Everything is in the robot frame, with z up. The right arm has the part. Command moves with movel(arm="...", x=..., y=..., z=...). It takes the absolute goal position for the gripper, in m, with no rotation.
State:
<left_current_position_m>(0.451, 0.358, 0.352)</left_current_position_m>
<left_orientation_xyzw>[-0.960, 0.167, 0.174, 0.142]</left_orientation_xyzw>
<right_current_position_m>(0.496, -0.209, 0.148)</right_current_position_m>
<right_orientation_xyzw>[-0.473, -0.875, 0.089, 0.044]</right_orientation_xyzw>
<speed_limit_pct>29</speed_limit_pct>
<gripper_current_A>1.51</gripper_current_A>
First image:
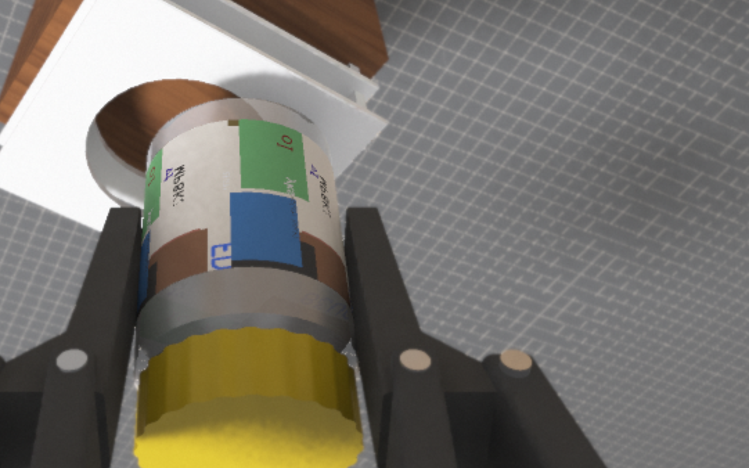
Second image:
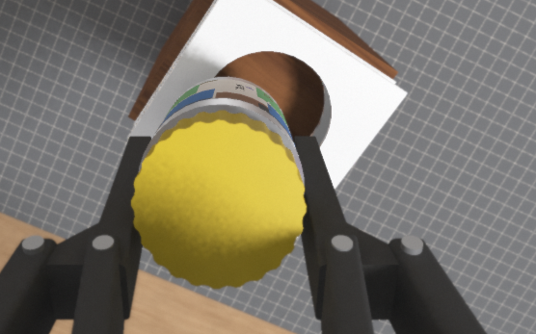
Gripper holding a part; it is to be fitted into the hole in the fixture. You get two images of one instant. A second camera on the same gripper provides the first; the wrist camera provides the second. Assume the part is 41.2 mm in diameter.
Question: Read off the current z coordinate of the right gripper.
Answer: 0.148

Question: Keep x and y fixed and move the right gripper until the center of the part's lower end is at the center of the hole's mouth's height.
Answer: movel(arm="right", x=0.496, y=-0.209, z=0.141)
